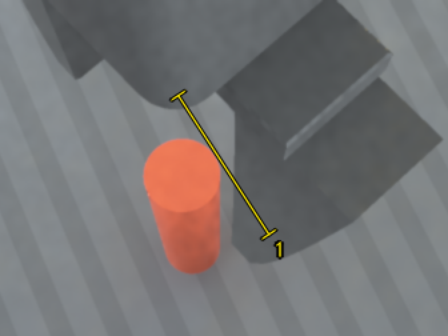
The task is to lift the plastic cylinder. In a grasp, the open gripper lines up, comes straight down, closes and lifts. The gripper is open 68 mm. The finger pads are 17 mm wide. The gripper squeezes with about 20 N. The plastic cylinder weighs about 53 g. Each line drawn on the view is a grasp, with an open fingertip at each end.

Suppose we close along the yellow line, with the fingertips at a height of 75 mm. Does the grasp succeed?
No.
